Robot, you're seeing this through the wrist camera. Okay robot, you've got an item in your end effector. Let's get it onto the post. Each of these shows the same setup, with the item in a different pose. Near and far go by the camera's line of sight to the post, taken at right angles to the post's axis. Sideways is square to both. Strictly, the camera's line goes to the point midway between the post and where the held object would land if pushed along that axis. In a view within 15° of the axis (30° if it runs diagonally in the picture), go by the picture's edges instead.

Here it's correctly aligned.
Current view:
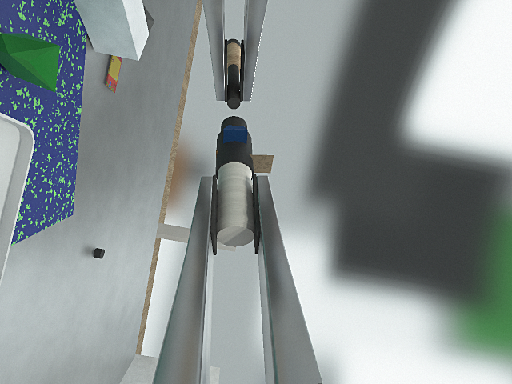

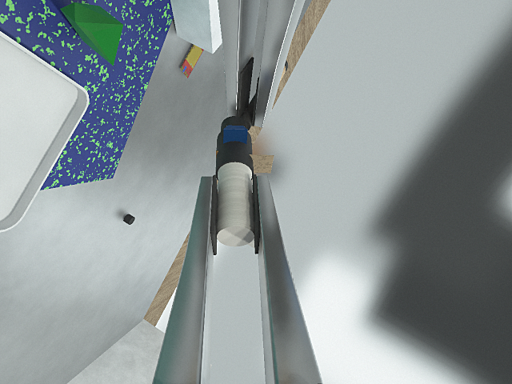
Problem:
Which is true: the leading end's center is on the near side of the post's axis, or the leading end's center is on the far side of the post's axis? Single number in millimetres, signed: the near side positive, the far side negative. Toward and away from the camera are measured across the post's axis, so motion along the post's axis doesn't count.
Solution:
-2

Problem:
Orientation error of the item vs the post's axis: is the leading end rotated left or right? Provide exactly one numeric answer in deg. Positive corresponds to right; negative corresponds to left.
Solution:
-20
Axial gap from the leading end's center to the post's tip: 3 mm

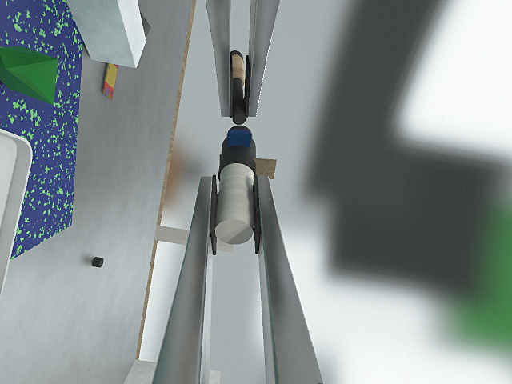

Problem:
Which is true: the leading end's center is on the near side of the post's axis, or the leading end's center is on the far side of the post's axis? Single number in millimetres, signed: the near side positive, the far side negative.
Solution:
-2

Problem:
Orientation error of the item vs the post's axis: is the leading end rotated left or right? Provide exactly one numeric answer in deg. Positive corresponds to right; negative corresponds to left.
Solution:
4

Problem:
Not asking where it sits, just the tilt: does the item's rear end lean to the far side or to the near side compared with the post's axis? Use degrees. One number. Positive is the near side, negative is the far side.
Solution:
8
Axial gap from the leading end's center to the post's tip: 12 mm

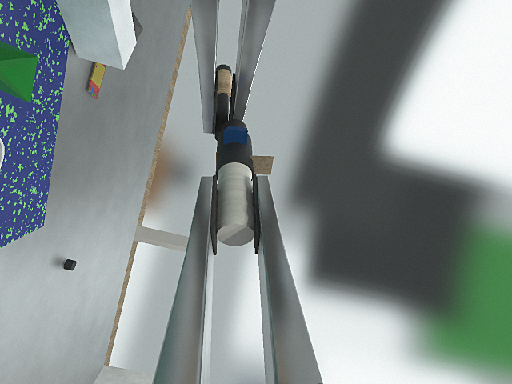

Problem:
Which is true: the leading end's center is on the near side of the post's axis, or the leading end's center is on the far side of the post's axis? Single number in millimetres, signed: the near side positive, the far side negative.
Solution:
5

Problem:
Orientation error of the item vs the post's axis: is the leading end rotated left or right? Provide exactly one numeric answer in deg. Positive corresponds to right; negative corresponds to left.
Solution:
0

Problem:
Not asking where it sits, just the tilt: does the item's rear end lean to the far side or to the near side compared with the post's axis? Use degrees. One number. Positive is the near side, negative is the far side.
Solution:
2
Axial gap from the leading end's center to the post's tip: 0 mm

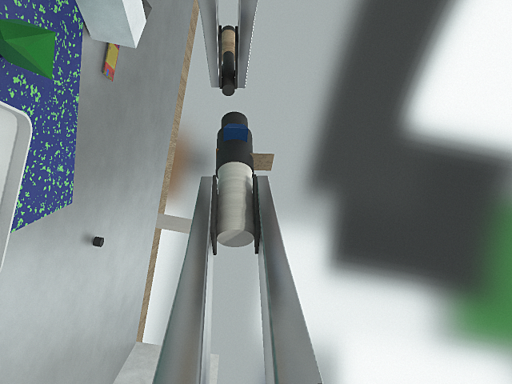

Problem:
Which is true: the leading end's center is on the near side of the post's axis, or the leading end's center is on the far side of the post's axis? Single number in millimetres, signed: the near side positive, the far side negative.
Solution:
0

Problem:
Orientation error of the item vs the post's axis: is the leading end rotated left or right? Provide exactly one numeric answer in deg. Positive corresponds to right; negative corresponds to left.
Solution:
0

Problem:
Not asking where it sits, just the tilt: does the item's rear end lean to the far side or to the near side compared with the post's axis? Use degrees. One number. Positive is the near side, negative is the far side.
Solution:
-2
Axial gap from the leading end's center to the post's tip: 29 mm

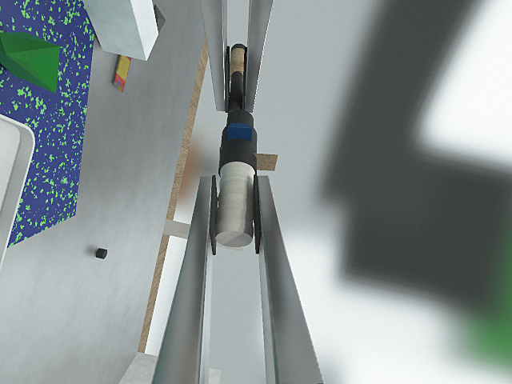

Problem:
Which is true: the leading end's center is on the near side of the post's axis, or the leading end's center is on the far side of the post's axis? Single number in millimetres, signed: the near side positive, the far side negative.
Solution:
1

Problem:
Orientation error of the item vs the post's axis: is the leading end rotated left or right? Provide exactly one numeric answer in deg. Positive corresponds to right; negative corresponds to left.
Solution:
0

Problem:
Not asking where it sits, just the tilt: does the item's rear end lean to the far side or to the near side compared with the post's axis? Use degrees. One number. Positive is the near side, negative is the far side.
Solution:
-5
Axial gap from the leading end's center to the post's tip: 6 mm
